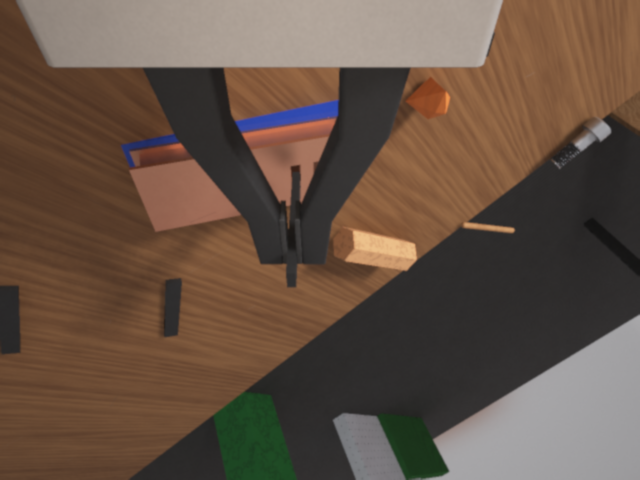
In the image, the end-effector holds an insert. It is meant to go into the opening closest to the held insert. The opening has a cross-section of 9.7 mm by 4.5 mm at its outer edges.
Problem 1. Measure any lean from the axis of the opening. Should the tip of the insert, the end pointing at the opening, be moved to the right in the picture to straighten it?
No

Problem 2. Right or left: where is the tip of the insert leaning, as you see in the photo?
right

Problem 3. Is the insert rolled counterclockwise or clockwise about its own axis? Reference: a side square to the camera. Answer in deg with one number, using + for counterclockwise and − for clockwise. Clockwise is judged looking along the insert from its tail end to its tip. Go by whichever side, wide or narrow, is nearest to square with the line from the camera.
4.7

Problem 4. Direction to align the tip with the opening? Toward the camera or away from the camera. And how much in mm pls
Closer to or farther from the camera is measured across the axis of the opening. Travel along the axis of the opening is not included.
away, 4 mm

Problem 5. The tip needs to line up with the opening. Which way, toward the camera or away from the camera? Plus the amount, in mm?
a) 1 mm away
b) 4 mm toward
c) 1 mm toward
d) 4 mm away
d

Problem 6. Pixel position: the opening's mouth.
(295, 173)

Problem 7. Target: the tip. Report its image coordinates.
(296, 179)

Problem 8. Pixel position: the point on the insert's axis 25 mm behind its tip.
(294, 220)

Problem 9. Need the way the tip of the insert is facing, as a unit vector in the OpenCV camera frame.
[0.00, -0.76, 0.65]

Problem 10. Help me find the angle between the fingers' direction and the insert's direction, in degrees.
90.0°

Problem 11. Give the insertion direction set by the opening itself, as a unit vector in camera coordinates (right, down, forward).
[-0.27, -0.72, 0.63]

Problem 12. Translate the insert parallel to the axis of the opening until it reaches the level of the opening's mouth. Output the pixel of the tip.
(292, 168)
